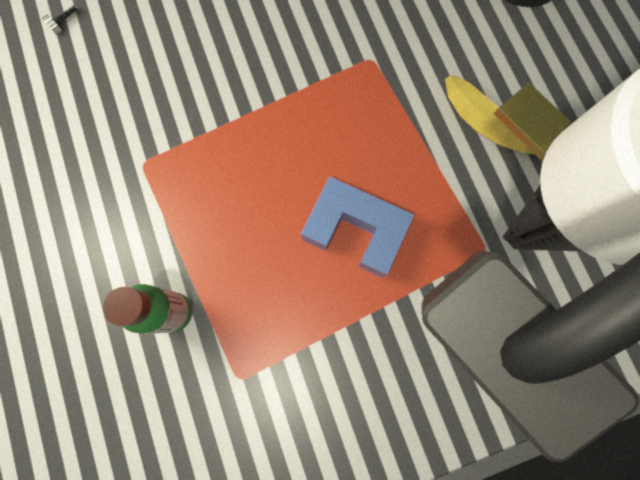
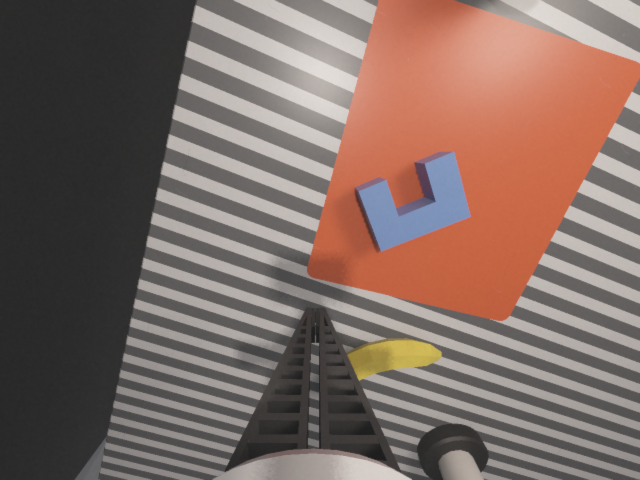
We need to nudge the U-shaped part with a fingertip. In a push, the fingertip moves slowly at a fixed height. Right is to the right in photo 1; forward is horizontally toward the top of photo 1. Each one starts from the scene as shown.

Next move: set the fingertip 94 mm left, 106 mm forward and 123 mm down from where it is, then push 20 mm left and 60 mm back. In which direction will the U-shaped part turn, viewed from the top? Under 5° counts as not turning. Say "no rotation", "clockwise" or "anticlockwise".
anticlockwise

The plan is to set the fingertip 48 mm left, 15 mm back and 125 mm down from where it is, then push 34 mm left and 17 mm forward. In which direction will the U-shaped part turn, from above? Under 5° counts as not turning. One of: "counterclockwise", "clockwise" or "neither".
clockwise

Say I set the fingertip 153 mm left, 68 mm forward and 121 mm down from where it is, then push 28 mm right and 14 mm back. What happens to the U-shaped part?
It slides along with almost no turn.

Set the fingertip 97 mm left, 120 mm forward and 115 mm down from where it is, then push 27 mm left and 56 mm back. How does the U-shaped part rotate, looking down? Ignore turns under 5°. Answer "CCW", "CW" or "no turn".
CCW

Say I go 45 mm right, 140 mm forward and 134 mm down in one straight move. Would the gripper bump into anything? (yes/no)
yes

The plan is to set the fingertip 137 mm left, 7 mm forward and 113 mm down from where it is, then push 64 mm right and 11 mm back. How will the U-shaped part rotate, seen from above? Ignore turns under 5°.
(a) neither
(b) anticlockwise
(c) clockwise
b

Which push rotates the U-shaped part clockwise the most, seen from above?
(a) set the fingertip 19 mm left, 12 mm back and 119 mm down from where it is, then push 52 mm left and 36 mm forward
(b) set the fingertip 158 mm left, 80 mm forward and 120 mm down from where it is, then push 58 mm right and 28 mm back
(b)

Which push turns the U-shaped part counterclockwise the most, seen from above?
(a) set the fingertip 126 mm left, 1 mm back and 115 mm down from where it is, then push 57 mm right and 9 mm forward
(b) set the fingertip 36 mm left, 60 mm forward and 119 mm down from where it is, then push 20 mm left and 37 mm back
(a)

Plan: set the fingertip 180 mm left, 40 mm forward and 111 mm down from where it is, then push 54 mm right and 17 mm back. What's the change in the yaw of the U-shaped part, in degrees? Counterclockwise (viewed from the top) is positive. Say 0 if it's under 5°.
15

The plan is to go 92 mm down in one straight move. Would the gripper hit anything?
No.
